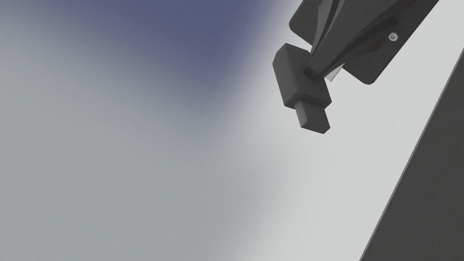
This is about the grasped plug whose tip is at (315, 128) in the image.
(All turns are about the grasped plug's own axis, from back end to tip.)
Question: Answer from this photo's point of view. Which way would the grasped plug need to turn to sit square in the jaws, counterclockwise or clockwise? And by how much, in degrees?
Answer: 10 degrees counterclockwise
